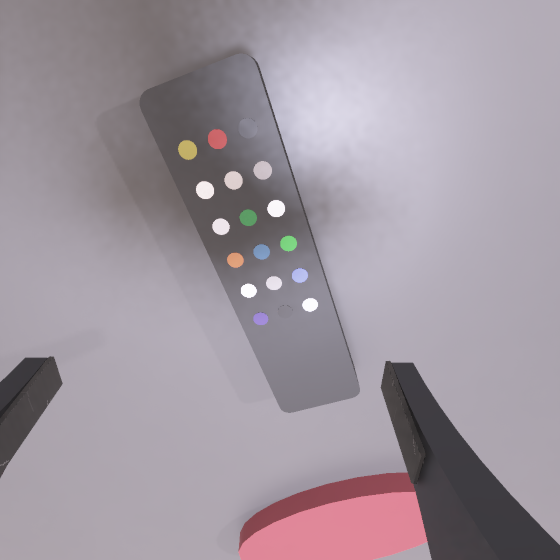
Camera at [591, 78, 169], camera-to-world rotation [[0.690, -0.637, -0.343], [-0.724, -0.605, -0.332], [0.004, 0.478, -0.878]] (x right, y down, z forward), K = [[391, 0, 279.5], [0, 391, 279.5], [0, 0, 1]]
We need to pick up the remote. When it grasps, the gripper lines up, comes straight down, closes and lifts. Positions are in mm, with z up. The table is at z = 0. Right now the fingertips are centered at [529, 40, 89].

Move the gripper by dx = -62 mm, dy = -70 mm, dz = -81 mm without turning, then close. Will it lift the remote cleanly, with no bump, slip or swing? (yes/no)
no

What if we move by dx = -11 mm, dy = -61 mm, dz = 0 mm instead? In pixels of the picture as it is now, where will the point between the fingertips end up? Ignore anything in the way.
[343, 489]

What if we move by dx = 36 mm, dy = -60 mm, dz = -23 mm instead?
[435, 359]
